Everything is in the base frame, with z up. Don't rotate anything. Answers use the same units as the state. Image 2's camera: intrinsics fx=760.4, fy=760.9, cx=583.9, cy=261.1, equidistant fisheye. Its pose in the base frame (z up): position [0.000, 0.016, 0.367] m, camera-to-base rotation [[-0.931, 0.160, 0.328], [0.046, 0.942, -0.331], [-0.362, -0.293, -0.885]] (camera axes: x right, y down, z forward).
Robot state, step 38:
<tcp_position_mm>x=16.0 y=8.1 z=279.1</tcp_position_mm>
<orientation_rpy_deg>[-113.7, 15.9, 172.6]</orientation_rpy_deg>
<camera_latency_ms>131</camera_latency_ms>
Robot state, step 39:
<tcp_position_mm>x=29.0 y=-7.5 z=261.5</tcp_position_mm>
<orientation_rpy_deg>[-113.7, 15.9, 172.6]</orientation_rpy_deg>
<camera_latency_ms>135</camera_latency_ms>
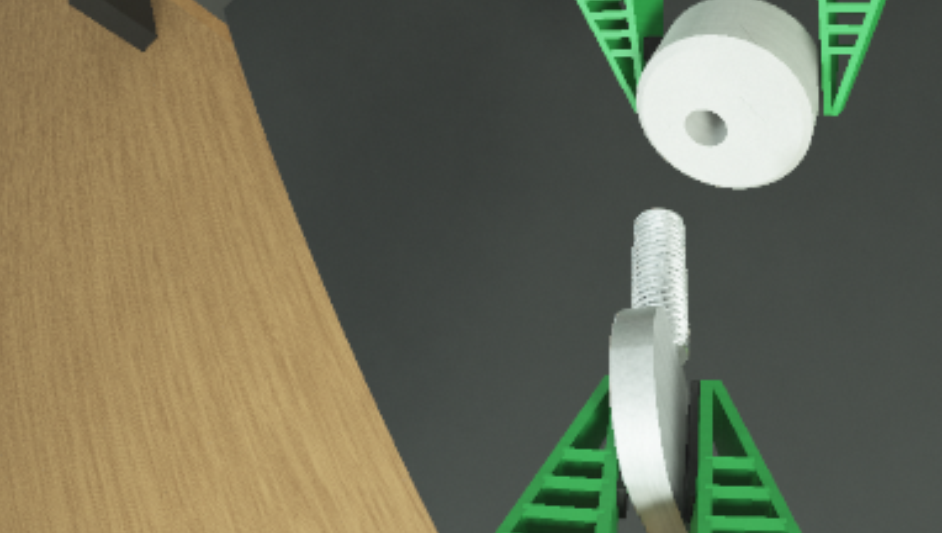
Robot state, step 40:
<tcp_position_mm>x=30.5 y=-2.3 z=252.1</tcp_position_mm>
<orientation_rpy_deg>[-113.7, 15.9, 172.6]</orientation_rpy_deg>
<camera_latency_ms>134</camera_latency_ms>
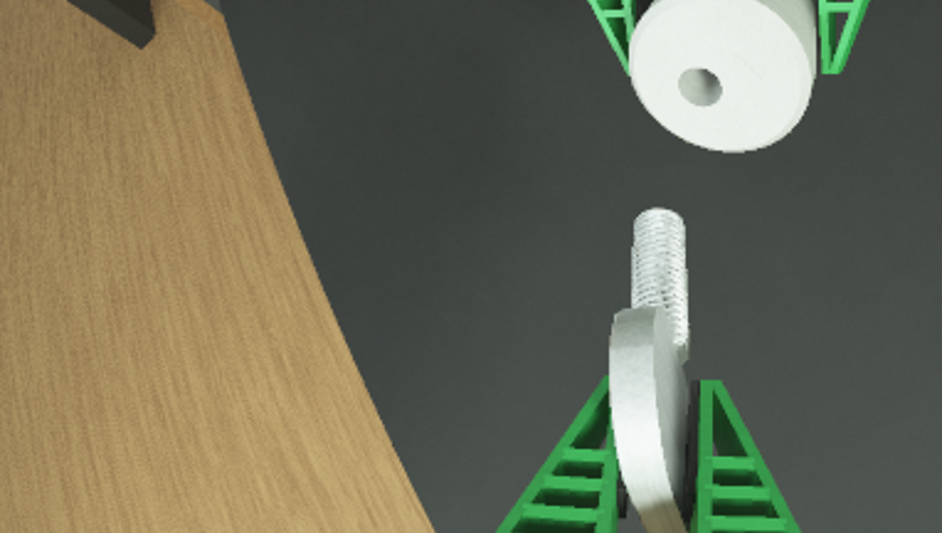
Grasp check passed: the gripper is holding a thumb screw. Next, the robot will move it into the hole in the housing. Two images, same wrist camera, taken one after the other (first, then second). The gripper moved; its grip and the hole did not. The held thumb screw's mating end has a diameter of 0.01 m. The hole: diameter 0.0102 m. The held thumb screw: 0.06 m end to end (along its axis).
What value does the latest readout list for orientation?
[-113.7, 15.9, 172.6]
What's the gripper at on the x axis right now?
30.5
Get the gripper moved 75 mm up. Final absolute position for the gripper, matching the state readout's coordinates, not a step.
x=30.5 y=-2.3 z=327.1
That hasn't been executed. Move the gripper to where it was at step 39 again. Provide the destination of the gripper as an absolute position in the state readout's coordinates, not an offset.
x=29.0 y=-7.5 z=261.5
